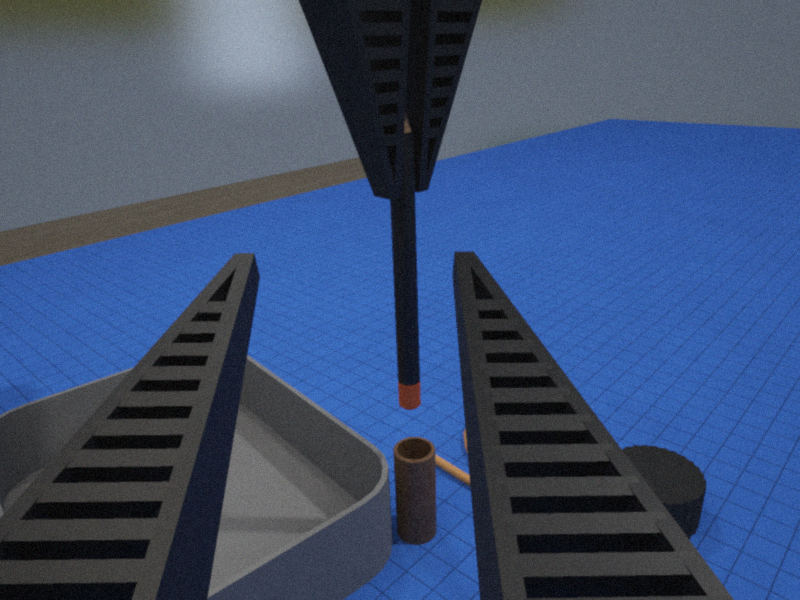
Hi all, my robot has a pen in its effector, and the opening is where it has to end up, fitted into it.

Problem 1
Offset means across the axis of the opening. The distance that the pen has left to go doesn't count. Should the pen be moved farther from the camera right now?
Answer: Yes
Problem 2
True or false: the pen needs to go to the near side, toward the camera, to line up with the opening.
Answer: False
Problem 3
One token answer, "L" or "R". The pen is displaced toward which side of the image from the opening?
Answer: L
